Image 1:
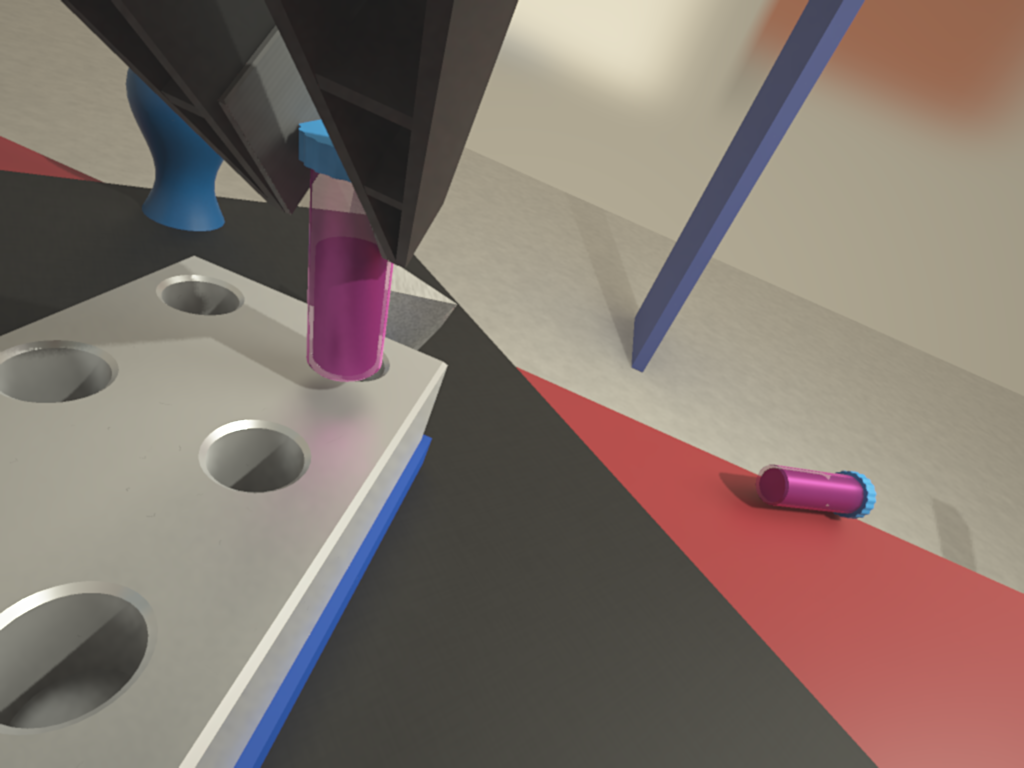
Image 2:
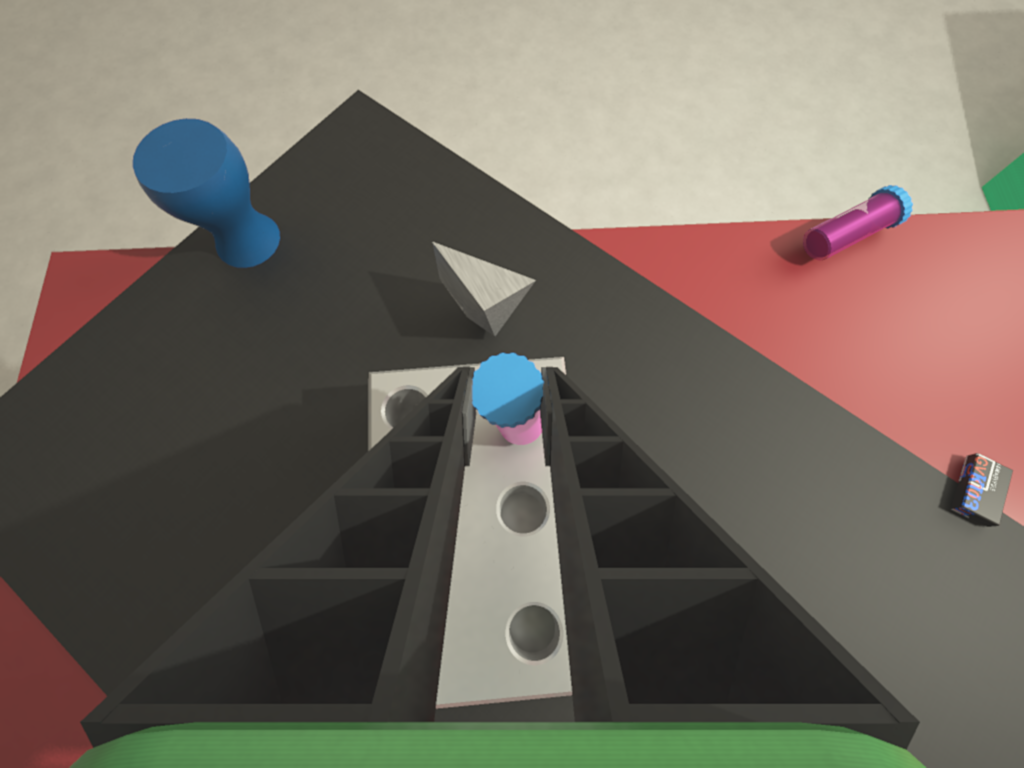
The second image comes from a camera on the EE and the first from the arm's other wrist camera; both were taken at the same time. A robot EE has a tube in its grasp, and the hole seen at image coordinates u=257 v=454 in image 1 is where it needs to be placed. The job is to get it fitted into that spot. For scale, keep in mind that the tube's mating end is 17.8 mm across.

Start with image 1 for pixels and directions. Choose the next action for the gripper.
Swing the tube's tail end 7 degrees right, pivoting on its leading end. Shift the tube 14.2 mm left and 28.9 mm toward the camera. Then push it straight in.
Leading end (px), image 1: [344, 361]
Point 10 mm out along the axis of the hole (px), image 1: [262, 417]
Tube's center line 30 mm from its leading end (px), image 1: [352, 249]
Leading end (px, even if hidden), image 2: [521, 422]
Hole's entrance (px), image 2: [523, 508]
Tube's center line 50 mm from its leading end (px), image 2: [507, 390]
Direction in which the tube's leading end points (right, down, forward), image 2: [0.10, 0.26, 0.96]
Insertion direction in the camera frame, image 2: [0.00, 0.33, 0.94]
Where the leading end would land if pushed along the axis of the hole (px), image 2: [521, 427]
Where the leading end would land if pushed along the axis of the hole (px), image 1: [340, 381]
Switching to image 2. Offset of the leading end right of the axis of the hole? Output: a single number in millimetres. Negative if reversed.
-0.6
